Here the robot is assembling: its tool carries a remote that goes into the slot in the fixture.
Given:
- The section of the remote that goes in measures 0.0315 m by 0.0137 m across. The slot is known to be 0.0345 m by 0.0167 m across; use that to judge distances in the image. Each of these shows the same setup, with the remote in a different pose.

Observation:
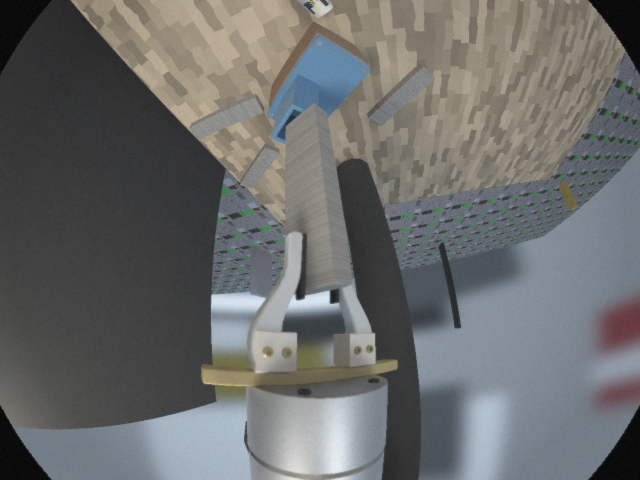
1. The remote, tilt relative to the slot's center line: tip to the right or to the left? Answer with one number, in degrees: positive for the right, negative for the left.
-5
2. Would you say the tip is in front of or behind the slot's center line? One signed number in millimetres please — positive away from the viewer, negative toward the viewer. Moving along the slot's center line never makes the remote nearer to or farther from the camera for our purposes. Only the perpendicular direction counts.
-20
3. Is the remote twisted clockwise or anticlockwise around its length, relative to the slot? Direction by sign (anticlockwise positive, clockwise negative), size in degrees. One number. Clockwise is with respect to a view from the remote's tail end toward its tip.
-14
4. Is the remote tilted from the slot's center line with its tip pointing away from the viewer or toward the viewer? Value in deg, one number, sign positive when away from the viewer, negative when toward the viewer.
-3
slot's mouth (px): [293, 127]
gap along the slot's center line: 12 mm

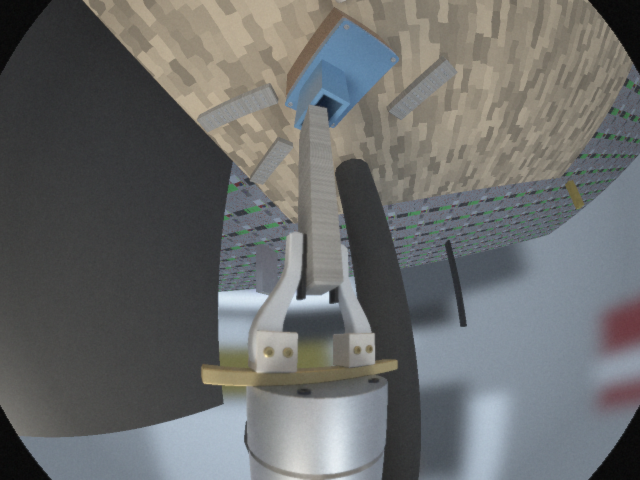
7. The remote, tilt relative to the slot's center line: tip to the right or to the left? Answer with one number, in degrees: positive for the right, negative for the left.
-3
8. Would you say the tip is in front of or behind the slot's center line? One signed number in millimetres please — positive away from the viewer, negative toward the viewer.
5
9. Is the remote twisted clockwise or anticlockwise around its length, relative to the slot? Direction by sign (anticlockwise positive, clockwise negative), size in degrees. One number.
15
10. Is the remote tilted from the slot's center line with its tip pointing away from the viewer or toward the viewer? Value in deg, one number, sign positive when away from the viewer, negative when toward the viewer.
-2
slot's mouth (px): [320, 115]
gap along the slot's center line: 1 mm

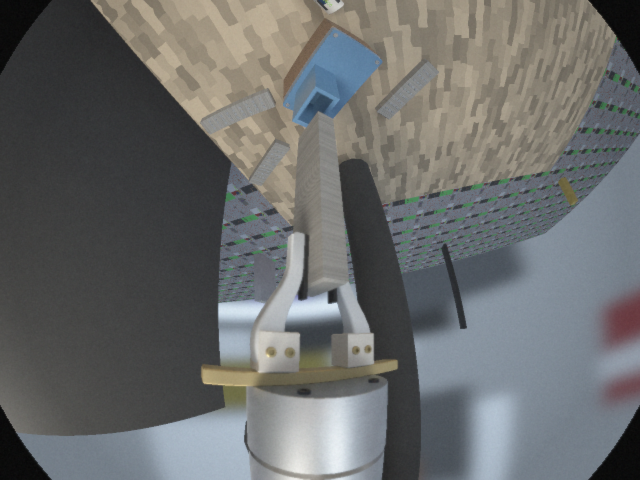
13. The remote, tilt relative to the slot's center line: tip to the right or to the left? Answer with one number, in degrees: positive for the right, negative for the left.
0
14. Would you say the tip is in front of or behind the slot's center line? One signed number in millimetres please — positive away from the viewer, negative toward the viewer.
0
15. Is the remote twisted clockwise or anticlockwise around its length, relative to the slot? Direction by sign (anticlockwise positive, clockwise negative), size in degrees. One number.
0
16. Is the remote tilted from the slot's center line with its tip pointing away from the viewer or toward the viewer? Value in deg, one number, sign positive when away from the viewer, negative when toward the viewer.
0
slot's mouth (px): [315, 110]
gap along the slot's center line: 30 mm

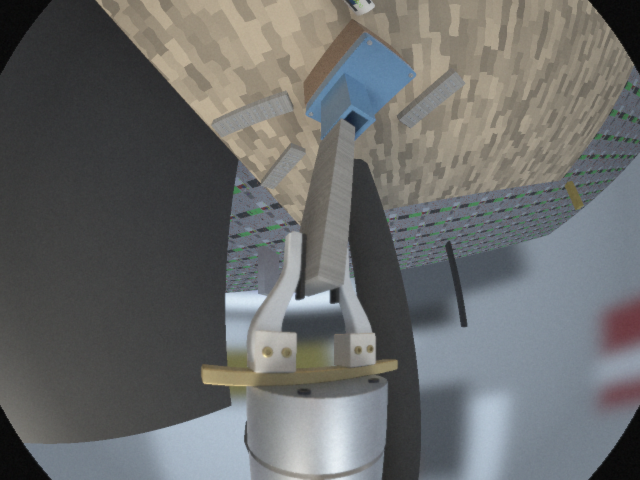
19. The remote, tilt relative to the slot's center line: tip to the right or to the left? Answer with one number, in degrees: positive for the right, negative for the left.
7
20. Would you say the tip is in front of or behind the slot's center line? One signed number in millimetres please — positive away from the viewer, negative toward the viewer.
2
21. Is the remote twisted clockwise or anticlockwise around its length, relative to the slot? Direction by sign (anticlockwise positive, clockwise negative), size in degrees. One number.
0
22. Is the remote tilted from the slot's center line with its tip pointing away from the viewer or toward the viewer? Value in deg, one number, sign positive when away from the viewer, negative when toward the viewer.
6
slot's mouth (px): [347, 129]
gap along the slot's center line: 2 mm

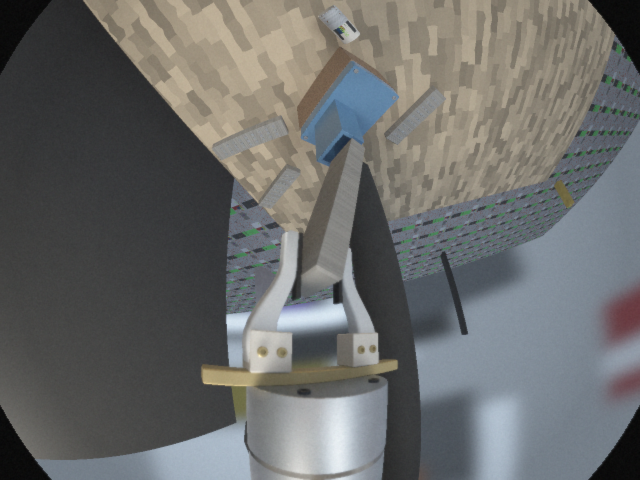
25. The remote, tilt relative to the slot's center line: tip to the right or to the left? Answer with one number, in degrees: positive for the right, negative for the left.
13
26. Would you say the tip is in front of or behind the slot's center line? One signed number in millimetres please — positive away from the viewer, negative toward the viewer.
-6
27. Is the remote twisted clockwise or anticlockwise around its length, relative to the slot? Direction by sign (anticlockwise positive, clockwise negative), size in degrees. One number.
0
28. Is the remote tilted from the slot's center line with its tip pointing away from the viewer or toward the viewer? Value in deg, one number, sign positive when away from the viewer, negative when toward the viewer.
13
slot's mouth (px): [339, 151]
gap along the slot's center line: 14 mm

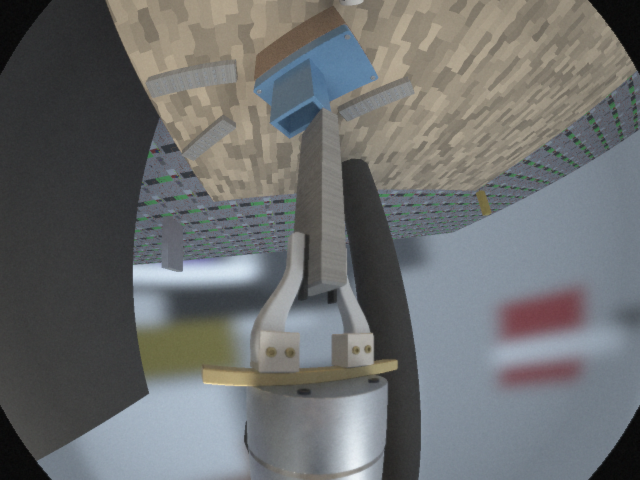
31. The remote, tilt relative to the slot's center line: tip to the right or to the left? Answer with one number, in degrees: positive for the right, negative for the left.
5
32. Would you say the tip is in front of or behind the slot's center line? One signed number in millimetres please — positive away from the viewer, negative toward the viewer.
5
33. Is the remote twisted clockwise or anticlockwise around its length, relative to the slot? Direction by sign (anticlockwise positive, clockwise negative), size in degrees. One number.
25
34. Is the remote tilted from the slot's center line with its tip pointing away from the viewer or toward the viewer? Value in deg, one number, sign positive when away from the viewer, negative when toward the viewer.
7
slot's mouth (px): [300, 119]
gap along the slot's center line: 2 mm
